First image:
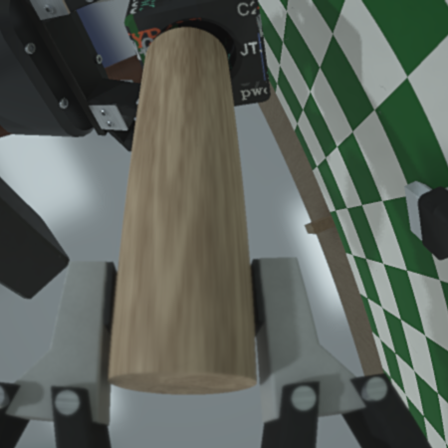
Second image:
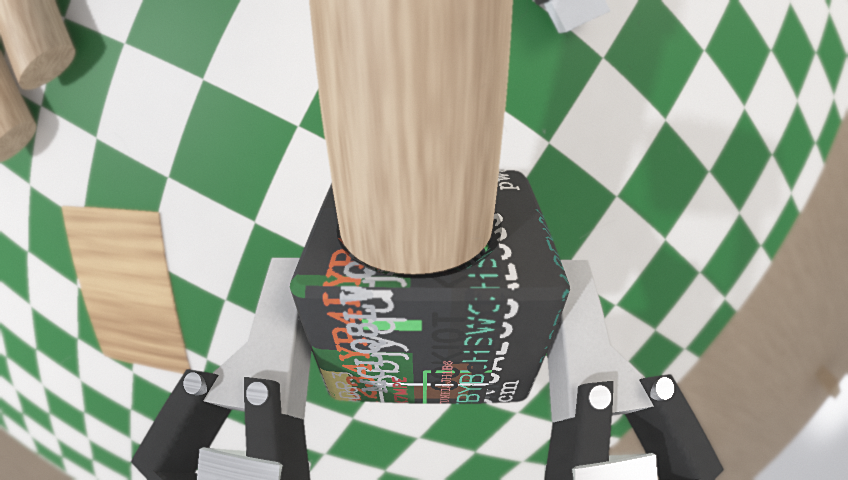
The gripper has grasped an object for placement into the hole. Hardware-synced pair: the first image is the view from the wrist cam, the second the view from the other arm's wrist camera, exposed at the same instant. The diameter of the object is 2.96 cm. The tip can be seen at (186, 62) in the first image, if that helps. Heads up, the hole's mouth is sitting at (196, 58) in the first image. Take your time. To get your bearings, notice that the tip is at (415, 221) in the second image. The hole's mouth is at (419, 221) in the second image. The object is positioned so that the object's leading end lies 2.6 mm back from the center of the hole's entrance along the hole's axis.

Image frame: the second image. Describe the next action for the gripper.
Move the object 1 mm right and 4 mm to the far side. Then guide it straight in.
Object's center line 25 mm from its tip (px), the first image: (186, 105)
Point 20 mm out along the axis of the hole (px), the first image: (198, 89)
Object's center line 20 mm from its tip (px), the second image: (413, 124)
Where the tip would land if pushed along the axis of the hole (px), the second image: (416, 231)
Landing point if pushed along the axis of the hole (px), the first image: (186, 58)

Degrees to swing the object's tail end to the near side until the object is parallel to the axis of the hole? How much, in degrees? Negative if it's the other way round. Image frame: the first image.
0
